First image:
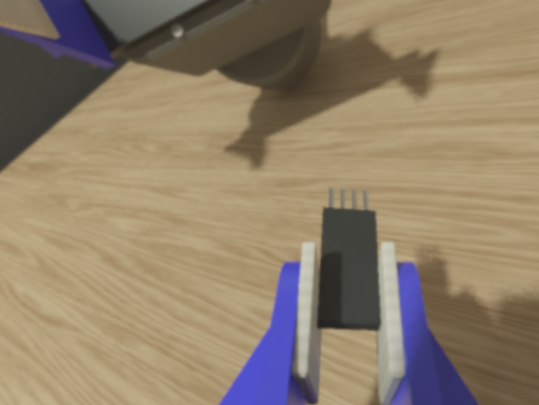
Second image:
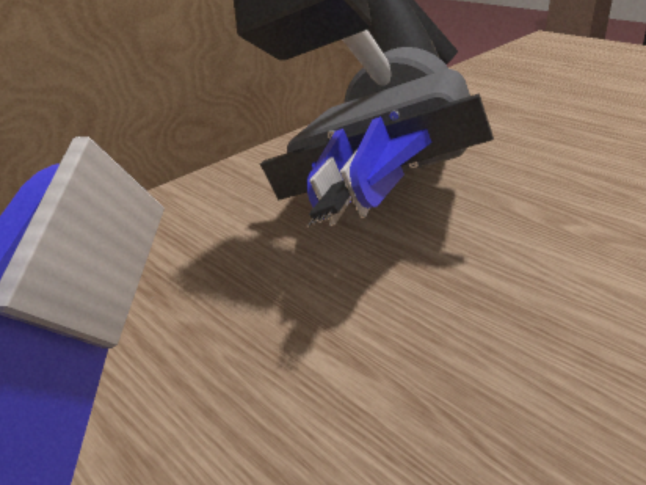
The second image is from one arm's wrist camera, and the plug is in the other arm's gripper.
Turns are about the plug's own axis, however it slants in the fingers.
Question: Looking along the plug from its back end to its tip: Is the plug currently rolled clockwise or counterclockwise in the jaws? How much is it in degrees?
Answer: clockwise, 6°
